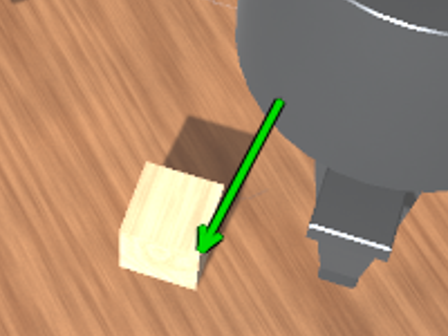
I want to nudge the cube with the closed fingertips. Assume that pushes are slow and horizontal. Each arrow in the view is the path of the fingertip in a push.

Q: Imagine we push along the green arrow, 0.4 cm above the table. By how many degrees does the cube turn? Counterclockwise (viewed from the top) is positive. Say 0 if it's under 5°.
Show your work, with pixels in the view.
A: The push goes from (279, 102) to (202, 248).
In the view, it goes mostly down.
The center of mass is at (171, 226). Projected to the push's height, it's at (170, 237).
The push's line passes right of the center of mass.
Pushing down, right of the center of mass, turns it clockwise.
Answer: -57
